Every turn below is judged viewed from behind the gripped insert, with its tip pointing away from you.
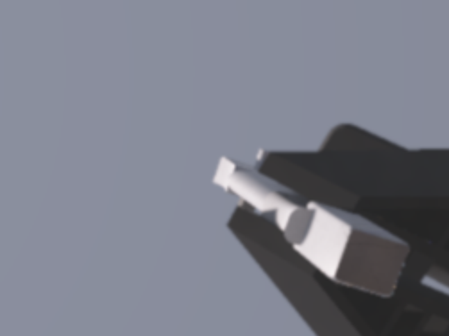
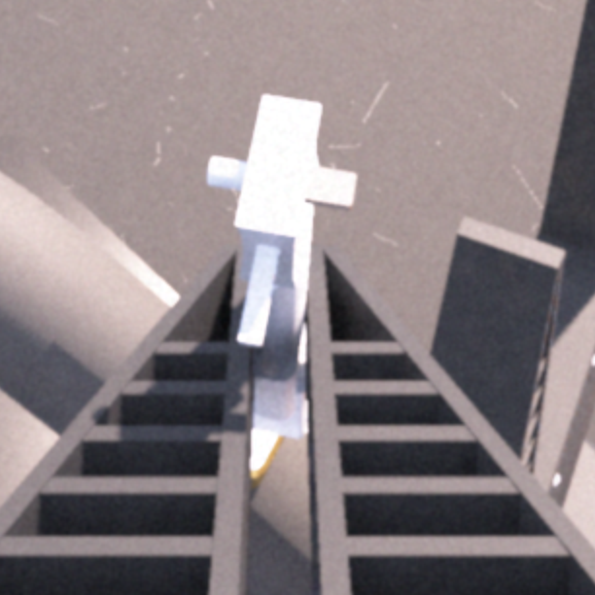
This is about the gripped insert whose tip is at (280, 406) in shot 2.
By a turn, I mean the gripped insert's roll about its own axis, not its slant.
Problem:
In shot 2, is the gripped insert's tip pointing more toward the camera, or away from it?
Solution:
Away
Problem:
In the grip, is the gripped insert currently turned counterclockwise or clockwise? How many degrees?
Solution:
Clockwise, 10.4 deg
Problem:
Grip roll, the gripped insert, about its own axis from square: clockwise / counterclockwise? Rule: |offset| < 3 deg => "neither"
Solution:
Clockwise
